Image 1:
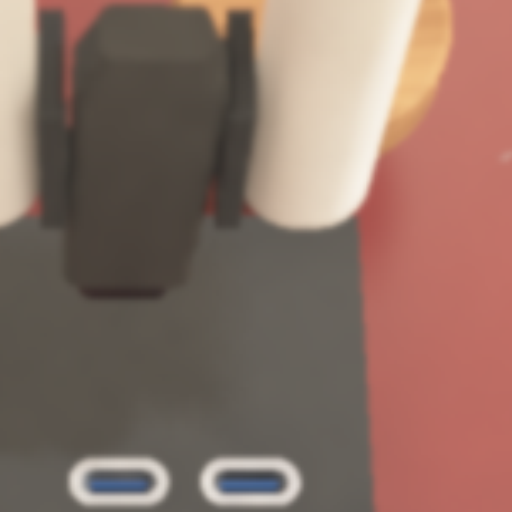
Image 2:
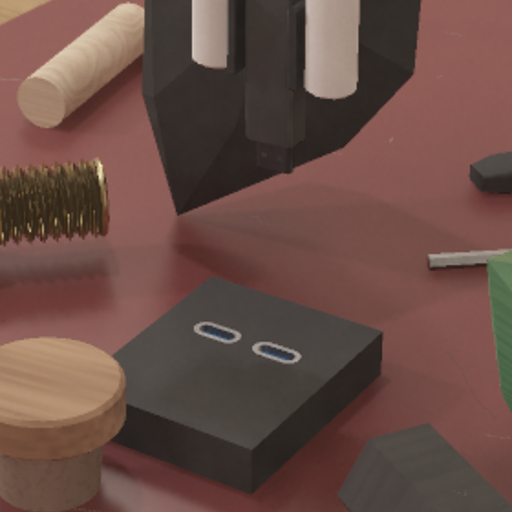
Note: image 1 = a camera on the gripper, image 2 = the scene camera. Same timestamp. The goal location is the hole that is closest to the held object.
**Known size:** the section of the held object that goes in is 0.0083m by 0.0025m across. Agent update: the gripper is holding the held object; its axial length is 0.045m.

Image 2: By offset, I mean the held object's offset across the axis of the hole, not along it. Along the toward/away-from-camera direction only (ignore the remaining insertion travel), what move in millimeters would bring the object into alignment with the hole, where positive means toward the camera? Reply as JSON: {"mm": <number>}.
{"mm": -2}
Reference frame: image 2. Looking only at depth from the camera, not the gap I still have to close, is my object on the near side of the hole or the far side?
It's on the near side.
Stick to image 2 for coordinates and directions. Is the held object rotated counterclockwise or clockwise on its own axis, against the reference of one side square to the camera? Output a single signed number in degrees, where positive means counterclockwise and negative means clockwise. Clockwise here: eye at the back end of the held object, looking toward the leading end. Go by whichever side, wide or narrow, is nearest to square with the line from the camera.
-31.2
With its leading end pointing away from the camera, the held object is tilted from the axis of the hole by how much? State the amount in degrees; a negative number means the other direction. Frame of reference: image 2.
-2.6
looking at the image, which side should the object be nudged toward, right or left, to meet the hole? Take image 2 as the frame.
right
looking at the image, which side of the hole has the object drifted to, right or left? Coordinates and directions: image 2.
left
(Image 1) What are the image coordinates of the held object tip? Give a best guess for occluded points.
(122, 288)
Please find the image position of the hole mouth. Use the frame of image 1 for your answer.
(118, 482)
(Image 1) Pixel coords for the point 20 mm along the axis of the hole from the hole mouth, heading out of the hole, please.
(121, 418)
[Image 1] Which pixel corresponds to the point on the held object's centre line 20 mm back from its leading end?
(135, 191)
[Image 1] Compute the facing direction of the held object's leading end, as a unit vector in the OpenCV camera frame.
[-0.04, 0.32, 0.95]
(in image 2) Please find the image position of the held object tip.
(275, 169)
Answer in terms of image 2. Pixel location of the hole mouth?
(276, 352)
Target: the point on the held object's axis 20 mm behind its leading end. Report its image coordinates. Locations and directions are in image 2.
(275, 80)
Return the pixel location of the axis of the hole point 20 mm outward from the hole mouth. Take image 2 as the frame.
(277, 273)
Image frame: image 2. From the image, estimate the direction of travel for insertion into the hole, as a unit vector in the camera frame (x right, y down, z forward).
[0.05, 0.86, 0.50]
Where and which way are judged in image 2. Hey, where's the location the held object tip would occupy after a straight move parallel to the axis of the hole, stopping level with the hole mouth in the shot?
(272, 358)
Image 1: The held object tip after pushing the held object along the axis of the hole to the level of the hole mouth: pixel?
(115, 461)
